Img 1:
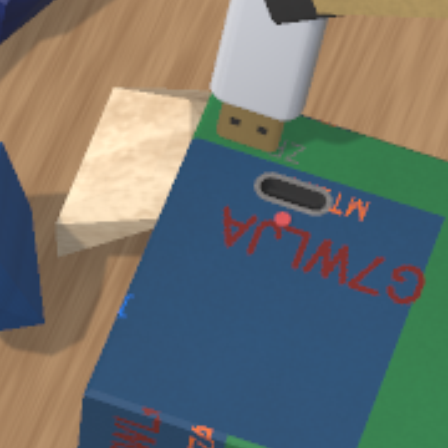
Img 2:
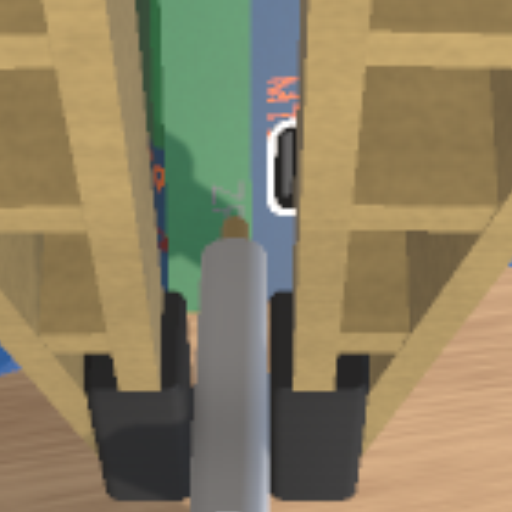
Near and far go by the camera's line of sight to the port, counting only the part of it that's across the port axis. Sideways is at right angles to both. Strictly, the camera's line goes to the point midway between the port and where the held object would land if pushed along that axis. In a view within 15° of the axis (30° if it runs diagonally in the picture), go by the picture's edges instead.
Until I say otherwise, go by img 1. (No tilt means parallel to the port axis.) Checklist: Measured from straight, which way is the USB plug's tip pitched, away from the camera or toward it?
The tip is pitched 15° toward the camera.

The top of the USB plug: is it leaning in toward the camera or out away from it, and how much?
Out away from the camera, 15 degrees

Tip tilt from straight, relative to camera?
15° toward the camera.

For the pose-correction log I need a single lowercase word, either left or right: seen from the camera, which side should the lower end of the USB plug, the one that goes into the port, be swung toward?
right

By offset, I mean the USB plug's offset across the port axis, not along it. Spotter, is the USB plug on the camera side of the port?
No

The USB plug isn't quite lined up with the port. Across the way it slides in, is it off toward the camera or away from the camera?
away

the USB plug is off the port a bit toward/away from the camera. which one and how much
away, 6.7 mm

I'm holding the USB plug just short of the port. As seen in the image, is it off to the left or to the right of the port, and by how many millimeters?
To the left, 7.0 mm

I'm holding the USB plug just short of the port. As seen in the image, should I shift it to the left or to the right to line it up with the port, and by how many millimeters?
To the right, 7.0 mm

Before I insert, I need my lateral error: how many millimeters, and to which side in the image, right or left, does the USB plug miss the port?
7.0 mm, left
